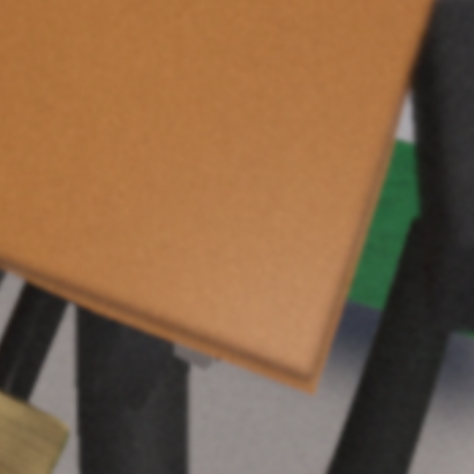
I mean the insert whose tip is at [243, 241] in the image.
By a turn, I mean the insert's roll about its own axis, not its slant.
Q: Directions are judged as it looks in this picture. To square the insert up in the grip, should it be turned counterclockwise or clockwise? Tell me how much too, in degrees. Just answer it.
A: 17° counterclockwise

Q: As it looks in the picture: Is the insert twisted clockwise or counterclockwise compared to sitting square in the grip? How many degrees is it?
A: 17° clockwise

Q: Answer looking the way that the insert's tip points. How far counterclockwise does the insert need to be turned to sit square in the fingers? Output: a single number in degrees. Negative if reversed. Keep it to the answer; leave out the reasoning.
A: 17
